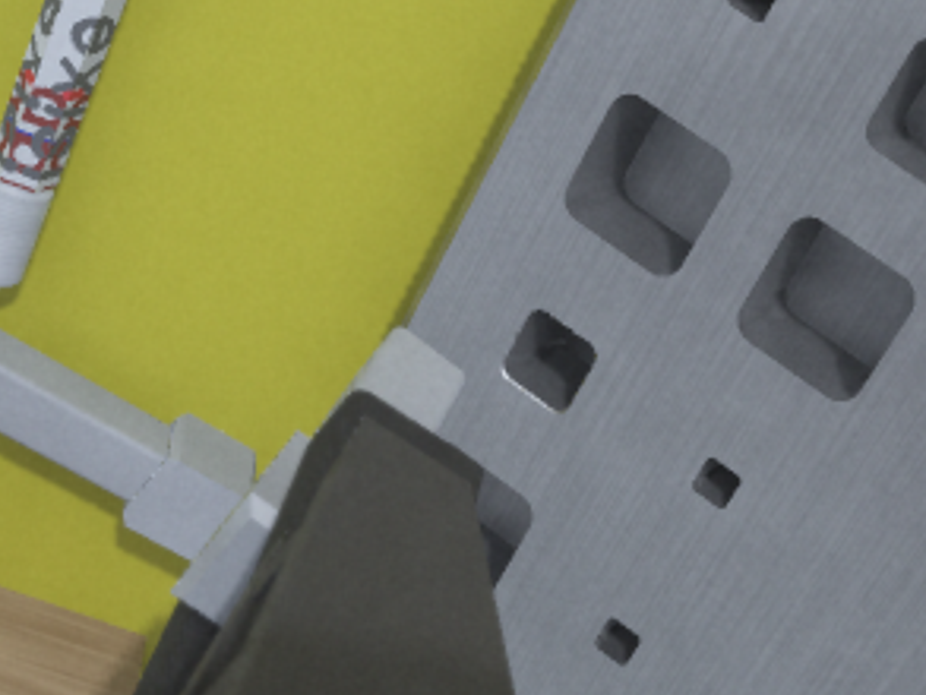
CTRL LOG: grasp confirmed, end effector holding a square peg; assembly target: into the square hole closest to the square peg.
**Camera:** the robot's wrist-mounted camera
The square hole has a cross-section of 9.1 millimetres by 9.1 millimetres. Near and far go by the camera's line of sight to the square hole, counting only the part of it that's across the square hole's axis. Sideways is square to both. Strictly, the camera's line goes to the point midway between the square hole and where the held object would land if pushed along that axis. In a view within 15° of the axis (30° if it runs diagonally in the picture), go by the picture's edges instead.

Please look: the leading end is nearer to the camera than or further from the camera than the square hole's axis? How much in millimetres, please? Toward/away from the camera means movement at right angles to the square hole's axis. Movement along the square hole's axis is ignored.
Nearer, 4.6 mm

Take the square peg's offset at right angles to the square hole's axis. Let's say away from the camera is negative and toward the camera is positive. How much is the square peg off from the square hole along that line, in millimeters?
+4.6 mm

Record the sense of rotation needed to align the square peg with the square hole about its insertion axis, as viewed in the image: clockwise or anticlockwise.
anticlockwise

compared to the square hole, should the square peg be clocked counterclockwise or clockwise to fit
counterclockwise

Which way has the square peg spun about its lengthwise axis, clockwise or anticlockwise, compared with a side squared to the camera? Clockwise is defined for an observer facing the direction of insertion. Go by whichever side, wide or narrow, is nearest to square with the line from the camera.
Clockwise

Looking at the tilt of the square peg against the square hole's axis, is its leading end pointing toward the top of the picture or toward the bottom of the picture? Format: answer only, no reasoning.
Up

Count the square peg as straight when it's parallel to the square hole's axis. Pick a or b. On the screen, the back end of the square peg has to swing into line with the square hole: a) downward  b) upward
b

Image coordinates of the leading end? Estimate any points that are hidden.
(409, 380)

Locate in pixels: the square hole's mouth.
(548, 361)

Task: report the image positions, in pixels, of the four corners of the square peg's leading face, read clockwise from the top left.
(398, 322), (470, 377), (419, 435), (349, 382)

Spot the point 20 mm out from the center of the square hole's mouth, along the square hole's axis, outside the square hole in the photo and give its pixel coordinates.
(457, 401)

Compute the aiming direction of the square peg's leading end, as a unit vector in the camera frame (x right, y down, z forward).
[0.08, -0.41, 0.91]

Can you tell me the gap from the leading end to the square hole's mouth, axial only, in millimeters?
33.3 mm

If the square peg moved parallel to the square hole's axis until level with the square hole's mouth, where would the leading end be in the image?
(569, 316)
